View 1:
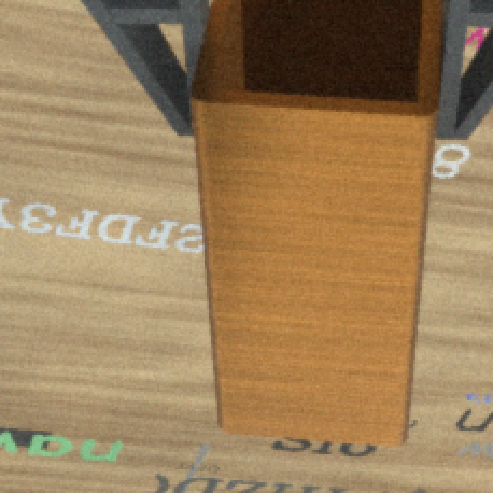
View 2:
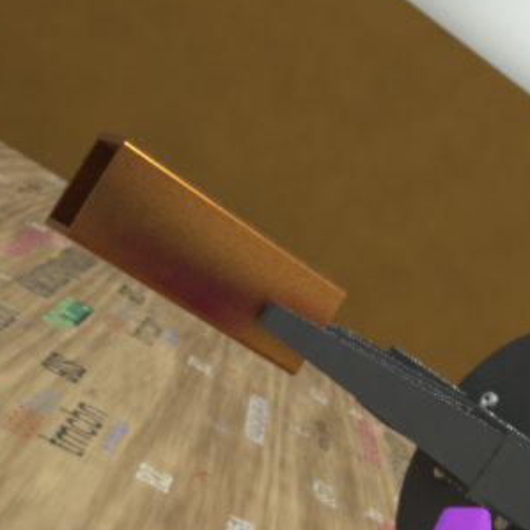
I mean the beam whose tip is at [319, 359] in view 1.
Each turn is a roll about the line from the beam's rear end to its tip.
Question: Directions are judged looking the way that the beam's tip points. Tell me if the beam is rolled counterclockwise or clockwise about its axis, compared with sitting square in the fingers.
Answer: clockwise
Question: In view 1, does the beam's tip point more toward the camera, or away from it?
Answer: away
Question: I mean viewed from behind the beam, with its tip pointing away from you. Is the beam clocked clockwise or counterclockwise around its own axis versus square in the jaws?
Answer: clockwise
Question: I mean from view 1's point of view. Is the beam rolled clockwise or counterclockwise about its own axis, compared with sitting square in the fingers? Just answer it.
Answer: clockwise
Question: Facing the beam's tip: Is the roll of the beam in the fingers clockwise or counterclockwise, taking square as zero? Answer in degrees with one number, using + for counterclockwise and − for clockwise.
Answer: 5
